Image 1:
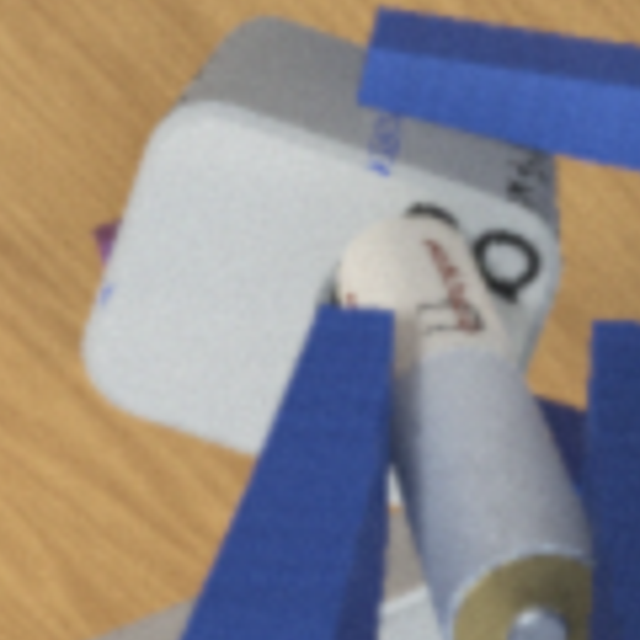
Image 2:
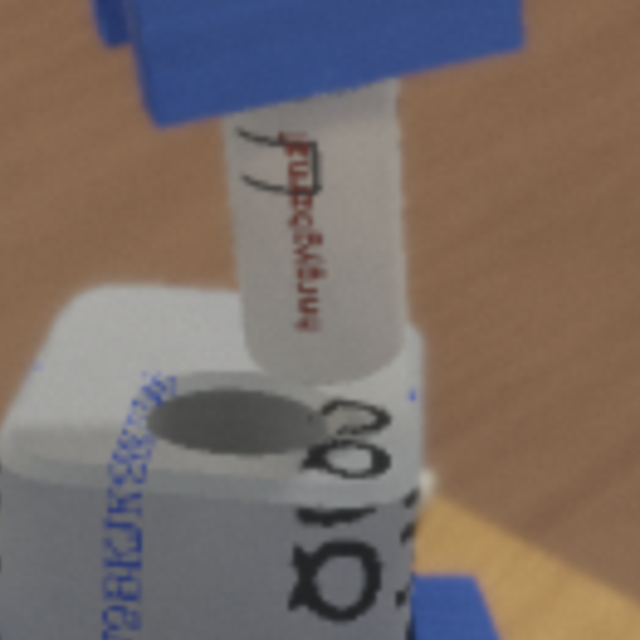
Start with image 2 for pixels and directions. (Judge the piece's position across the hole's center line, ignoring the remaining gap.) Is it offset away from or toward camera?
Away

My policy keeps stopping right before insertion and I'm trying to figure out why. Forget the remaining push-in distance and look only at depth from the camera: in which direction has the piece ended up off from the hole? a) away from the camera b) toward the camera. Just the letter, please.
a

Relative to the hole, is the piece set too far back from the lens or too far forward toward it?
Too far back from the lens, 1.0 mm.

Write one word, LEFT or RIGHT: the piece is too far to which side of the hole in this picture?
RIGHT

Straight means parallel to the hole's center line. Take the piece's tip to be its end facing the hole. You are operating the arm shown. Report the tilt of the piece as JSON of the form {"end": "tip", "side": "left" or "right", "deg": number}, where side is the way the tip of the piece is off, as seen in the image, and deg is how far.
{"end": "tip", "side": "right", "deg": 6.6}

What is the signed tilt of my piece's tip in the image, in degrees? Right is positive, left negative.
6.6°

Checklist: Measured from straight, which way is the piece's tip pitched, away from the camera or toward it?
The tip is pitched 15.5° away from the camera.

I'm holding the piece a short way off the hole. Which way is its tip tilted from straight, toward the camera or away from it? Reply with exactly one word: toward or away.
away
